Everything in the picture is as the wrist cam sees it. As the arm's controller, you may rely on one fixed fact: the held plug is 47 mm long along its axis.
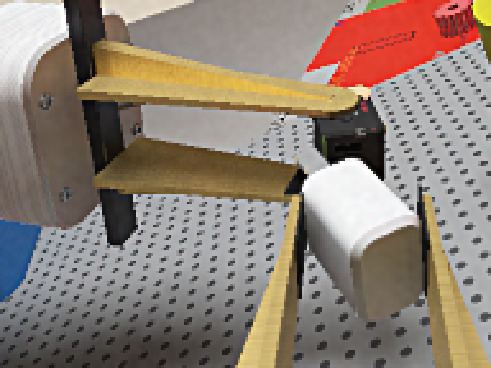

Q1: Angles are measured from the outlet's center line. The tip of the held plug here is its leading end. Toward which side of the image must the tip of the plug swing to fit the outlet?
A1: Right
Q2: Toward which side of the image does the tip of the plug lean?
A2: Left
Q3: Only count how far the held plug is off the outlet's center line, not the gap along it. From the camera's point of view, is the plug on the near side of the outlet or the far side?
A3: The near side.
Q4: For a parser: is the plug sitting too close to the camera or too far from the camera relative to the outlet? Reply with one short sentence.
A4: It is too close to the camera.
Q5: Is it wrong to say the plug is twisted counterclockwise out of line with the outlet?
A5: No
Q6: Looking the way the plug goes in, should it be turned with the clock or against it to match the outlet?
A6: With it
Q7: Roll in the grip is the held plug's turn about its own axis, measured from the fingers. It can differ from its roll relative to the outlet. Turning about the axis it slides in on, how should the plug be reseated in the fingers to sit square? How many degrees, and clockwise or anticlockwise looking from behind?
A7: 5.5 degrees clockwise
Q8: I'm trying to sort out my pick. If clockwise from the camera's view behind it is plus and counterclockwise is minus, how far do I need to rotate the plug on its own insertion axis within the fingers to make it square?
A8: 5.5°
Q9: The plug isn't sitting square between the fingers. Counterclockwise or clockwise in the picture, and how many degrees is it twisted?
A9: Counterclockwise, 5.5°
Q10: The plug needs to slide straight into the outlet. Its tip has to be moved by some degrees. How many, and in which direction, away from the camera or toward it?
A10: 4.7 degrees, away from the camera.
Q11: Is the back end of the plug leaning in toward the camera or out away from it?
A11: away
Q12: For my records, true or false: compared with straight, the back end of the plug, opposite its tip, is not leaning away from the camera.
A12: False
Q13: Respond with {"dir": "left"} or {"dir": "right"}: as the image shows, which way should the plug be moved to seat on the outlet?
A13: {"dir": "right"}
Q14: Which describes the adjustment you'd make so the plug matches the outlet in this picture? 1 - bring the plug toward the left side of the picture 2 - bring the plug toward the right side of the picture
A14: 2
